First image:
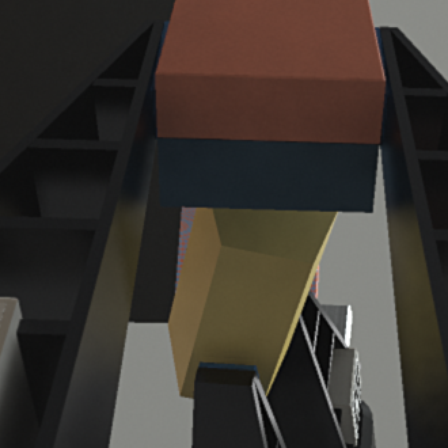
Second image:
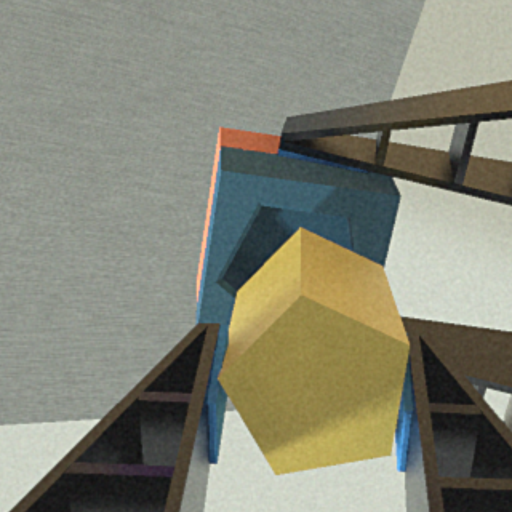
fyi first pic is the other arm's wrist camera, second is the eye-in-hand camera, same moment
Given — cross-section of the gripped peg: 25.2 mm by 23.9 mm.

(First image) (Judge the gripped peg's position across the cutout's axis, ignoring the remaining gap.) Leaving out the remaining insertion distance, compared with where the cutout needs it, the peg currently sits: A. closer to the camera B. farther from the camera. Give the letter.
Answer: A
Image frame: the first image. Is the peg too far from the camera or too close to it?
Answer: Too close to the camera, by 2.5 mm.
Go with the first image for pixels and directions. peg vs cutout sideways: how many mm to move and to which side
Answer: 0.9 mm, left
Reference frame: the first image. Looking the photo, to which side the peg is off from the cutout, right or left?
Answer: Right
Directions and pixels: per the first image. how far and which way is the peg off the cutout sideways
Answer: 0.9 mm right
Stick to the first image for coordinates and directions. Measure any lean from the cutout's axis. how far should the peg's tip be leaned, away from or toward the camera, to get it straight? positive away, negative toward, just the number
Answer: +7°
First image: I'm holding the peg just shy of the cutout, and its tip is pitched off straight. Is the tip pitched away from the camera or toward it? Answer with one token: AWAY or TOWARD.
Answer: TOWARD
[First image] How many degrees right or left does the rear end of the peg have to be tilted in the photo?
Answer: 11° right.
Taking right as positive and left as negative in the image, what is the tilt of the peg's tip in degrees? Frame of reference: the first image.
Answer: 11°
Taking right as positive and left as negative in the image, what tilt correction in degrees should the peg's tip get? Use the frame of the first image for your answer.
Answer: -11°
